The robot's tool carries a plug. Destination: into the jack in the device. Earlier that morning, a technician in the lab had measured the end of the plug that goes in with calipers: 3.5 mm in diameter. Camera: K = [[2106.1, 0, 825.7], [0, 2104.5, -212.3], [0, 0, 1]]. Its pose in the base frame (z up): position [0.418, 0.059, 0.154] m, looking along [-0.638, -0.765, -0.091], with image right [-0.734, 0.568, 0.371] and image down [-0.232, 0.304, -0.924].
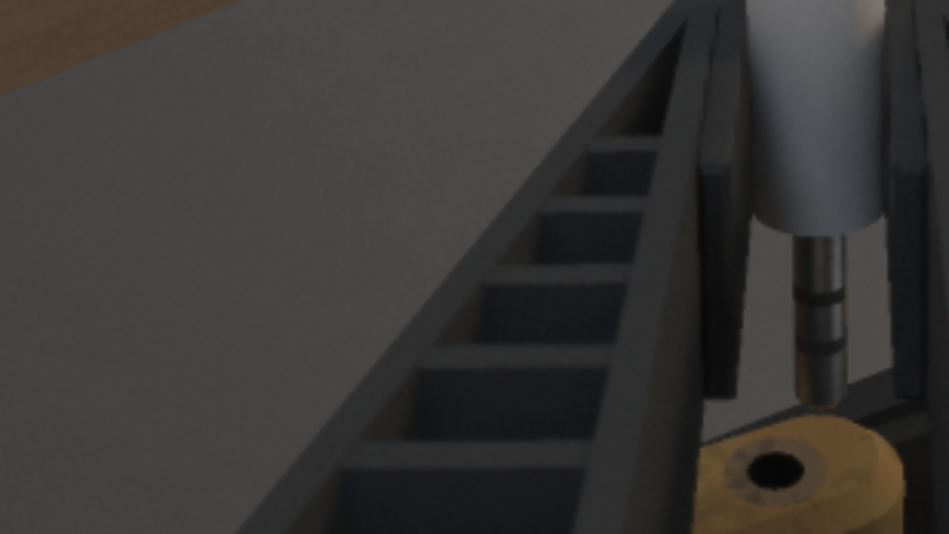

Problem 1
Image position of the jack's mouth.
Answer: [775, 471]
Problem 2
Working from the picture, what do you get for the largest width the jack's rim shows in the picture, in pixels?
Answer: 57
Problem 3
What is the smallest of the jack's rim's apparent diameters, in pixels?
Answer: 39
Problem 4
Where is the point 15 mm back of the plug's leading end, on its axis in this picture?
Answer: [818, 191]
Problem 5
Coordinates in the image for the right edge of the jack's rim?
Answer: [804, 470]
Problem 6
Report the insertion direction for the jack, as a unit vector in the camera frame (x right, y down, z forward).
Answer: [0.01, 0.93, 0.37]
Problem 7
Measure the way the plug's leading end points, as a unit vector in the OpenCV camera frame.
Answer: [0.01, 0.97, 0.26]
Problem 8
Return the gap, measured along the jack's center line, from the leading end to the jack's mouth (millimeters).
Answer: 4.8
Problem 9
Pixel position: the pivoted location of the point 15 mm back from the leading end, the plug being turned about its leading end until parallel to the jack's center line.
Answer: [819, 205]
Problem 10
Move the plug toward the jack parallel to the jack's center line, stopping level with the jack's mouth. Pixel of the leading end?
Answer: [821, 457]
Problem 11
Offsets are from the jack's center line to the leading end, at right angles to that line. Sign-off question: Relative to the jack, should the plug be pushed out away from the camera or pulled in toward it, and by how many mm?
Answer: In toward the camera, 1.3 mm
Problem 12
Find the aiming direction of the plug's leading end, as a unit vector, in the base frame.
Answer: [-0.40, 0.10, -0.91]
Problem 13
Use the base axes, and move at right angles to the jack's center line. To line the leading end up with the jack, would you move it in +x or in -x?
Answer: +x
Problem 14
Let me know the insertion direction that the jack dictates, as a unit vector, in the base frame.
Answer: [-0.46, 0.00, -0.89]
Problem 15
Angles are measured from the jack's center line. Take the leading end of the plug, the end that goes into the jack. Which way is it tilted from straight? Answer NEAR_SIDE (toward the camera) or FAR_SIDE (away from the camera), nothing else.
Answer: NEAR_SIDE
